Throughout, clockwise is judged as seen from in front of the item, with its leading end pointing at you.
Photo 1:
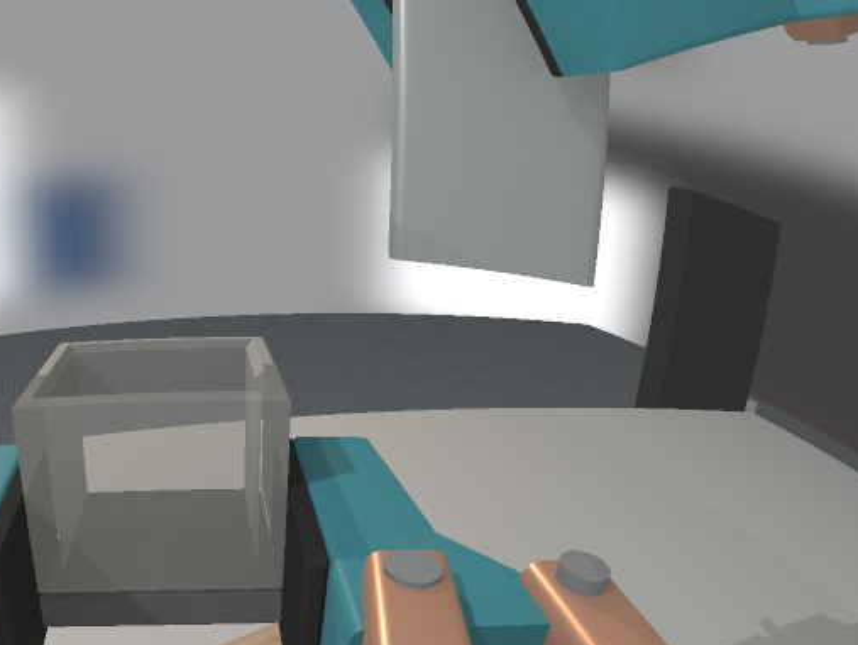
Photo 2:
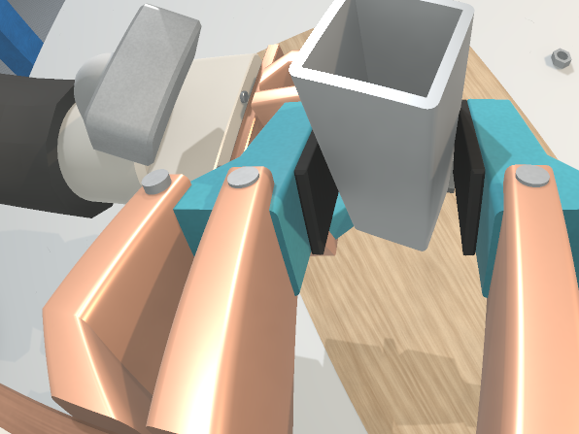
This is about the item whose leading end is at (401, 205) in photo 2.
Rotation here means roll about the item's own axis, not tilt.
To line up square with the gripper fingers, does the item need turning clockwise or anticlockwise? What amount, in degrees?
clockwise, 19°
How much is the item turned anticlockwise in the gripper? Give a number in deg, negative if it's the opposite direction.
+19
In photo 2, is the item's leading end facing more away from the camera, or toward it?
away
